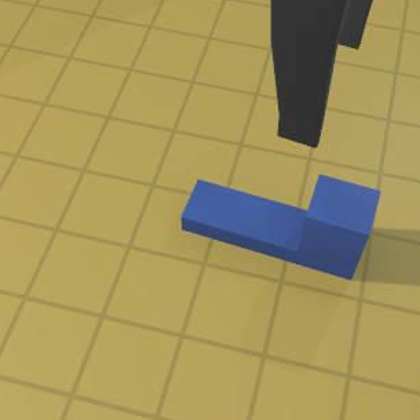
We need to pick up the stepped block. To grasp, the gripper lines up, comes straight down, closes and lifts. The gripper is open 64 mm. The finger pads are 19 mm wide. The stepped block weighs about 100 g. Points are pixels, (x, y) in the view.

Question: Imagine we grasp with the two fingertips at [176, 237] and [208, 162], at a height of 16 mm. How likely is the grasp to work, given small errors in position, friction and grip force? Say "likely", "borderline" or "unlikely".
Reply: borderline
